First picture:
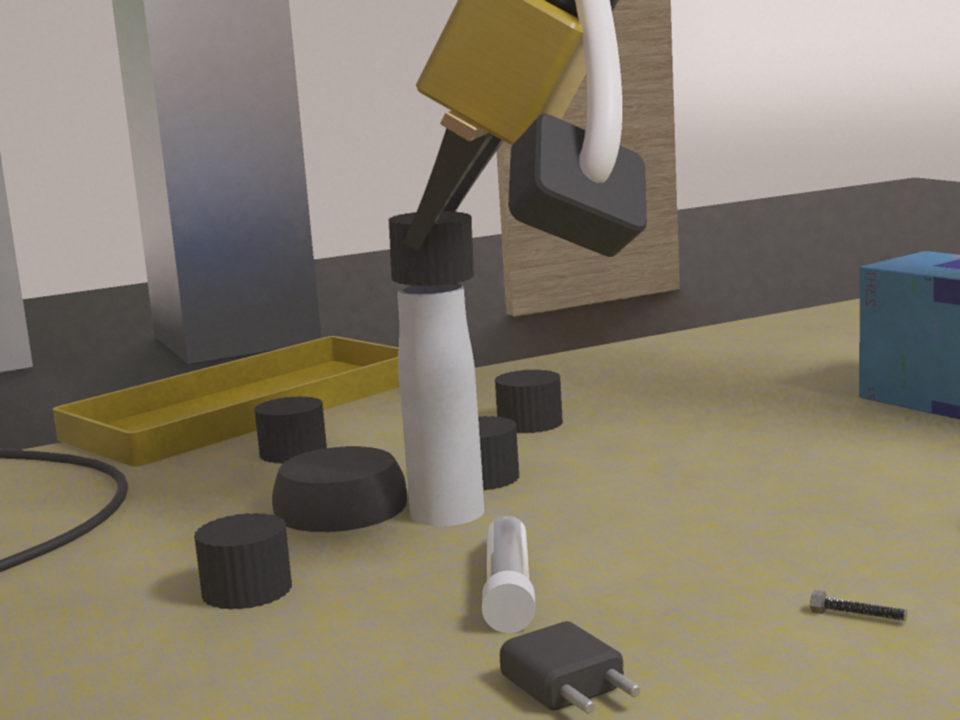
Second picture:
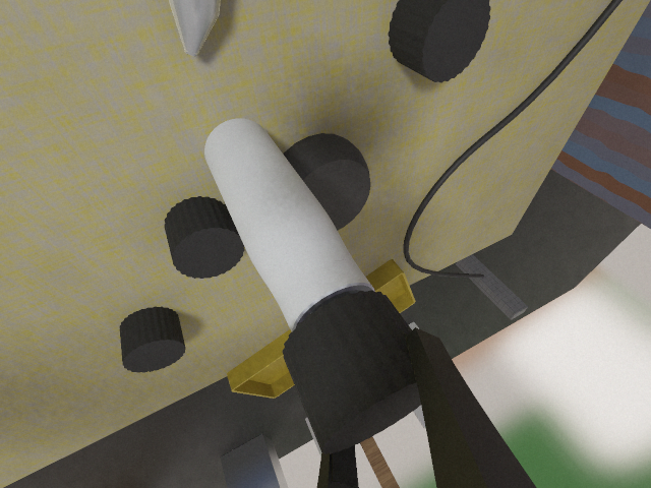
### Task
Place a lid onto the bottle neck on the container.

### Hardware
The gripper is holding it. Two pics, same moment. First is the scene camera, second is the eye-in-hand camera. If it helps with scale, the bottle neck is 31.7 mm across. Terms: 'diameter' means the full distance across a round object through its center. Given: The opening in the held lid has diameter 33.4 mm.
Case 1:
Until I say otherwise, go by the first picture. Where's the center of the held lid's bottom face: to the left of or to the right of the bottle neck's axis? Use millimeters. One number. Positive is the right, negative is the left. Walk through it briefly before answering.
Leading end at [432, 277], bottle neck at [430, 288]
Gap along the axis ≈ 5.1 mm
Pushed straight on, it lands at [433, 287]
Its miss has a component of 3.2 px to the right
Scale that way ≈ 2.1 px/mm
Offset = 3.2 / 2.1 = 1.5 mm
Answer: 1.5

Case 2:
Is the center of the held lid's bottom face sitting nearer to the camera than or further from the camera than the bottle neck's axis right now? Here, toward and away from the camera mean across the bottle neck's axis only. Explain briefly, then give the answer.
The first picture: leading end at [432, 277], bottle neck at [430, 288]
The second picture: leading end at [338, 330], bottle neck at [336, 315]
Let g be the gap along the axis, d the offset away from the first picture's camera, and s the offset to the right in the first picture
s ≈ 1.5 mm
In the first picture it looks 5.2 mm out along the axis: 0.98 g + 0.19 d = 5.2
In the second picture it looks -1.9 mm across the axis (right is positive): -0.56 d - 0.83 s = -1.9
Solving: g = 5.1 mm, d = 1.2 mm
Answer: further

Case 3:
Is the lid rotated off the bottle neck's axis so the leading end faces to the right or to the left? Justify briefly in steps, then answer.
Leading end at [432, 277]
20 mm back along its center line: [430, 235]
If it were straight, that would be at [429, 235]
The difference has a component of 1.2 px to the right
At about 2.12 px/mm, that's 1.2 / 2.12 = 0.6 mm
Its tail end leans asin(0.6 / 20) = 2° that way, so its leading end points to the left
Answer: left
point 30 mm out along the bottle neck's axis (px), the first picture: [425, 225]
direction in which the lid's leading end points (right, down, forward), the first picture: [0.04, 0.96, 0.27]
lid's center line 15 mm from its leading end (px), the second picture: [361, 371]
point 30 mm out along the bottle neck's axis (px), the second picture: [385, 399]
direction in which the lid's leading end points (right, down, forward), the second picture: [-0.43, -0.67, 0.61]
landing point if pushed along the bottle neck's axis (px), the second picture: [331, 318]

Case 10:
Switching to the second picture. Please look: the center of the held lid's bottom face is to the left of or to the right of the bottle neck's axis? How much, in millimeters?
1.9 mm left
